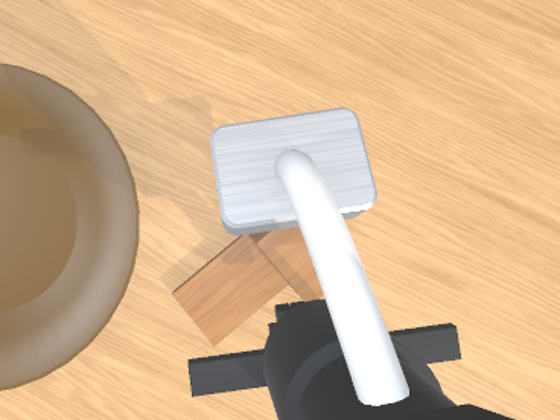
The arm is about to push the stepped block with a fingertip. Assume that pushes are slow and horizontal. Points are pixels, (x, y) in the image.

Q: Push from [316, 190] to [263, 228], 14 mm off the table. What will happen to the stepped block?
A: It slides, and turns counterclockwise by about 45° (seen from above).
